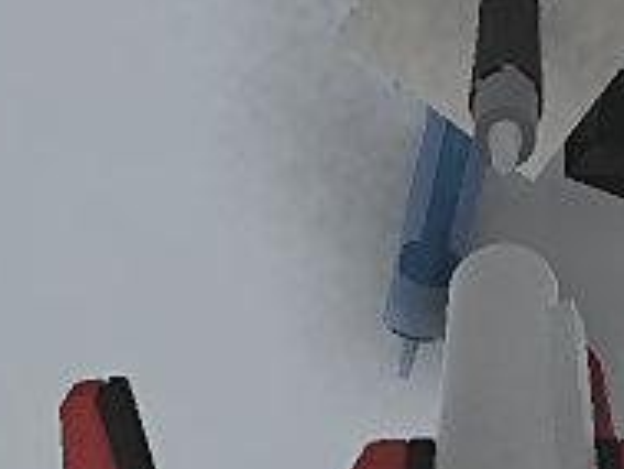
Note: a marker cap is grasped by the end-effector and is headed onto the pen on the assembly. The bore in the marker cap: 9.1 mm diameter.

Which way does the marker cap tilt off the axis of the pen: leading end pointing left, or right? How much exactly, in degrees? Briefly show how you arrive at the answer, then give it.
Leading end at (503, 291)
30 mm back along its center line: (501, 461)
If it were straight, that would be at (499, 443)
The difference has a component of 2.7 px right
At about 11.71 px/mm, that's 2.7 / 11.71 = 0.2 mm
Its rear end leans asin(0.2 / 30) = 0° that way
Answer: 0°
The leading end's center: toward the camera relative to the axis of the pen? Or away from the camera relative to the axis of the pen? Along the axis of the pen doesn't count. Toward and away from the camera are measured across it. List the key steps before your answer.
Leading end at (503, 291), pen at (504, 163)
Gap along the axis ≈ 17.3 mm
Pushed straight on, it lands at (505, 228)
Its miss has a component of 65.4 px away from the camera
Scale that way ≈ 8.35 px/mm
Offset = 65.4 / 8.35 = 7.8 mm
Answer: away
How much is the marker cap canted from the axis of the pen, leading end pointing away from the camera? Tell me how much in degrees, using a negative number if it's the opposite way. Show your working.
If it were straight, the marker cap would be seen about 25° from end-on
It's seen about 29° from end-on
Its rear end leans 29 - 25 = 4° away from the camera, so its leading end points toward the camera
Answer: -4
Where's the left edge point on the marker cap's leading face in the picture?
(449, 290)
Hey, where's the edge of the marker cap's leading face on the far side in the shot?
(502, 338)
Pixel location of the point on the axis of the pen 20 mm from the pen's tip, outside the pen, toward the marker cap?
(501, 231)
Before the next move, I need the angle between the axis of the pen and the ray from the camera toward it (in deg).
19°
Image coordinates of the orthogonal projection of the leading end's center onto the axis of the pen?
(502, 220)
